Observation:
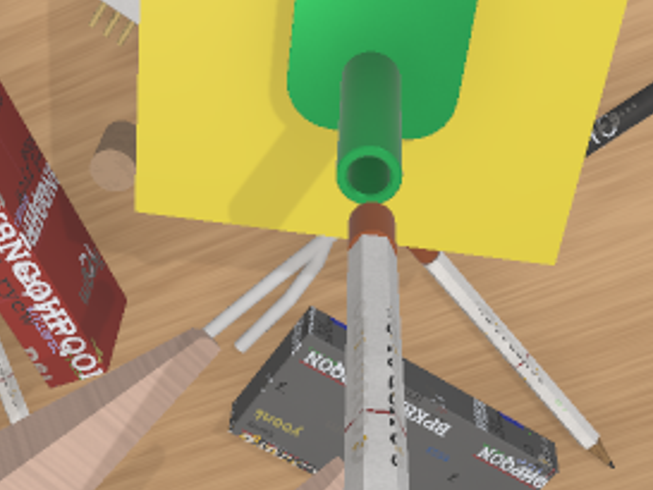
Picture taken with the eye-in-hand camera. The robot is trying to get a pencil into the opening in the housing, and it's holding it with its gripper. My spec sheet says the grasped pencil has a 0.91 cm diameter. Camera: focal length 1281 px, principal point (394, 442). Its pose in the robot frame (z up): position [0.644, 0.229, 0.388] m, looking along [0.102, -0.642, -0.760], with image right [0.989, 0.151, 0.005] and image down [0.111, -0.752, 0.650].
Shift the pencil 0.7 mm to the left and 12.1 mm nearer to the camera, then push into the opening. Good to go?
No. That move goes the wrong way. Tilt the pencil's back end 6° further from the camera, pivoting on its leading end. Move the pencil 0.7 mm to the left and 12.1 mm further from the camera. Then slide it straight in.

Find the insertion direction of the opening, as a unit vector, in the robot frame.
[0.00, 0.00, -1.00]

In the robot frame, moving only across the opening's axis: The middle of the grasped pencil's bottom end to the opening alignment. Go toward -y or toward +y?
-y

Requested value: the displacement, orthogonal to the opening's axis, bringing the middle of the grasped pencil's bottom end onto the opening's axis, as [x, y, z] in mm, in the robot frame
[0.8, -12.1, 0.0]

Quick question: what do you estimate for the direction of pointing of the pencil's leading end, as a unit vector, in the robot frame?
[0.00, -0.10, -0.99]
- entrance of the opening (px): (369, 177)
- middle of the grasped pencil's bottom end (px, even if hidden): (371, 221)
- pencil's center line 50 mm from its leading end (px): (374, 353)
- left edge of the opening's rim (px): (347, 176)
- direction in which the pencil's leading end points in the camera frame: [-0.02, -0.57, 0.82]
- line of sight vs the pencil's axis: 25°
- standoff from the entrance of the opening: 39.5 mm
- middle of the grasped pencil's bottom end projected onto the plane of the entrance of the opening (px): (373, 127)
